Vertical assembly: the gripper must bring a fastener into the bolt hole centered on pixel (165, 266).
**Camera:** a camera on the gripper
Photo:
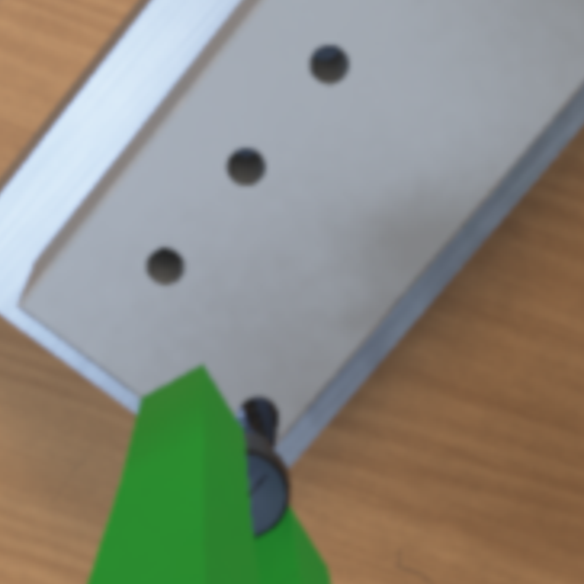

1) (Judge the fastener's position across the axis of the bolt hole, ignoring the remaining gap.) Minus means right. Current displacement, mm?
-8 mm
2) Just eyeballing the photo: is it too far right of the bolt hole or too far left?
It's too far right.
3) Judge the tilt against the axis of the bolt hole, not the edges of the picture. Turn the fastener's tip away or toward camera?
toward
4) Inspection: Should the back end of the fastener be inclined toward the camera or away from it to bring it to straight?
The back end should be inclined 5.2° away from the camera.
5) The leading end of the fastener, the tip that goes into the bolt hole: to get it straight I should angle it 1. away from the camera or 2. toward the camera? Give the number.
2
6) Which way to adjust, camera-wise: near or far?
Near.
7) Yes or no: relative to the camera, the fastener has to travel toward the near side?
Yes
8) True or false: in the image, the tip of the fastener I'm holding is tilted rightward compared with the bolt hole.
True
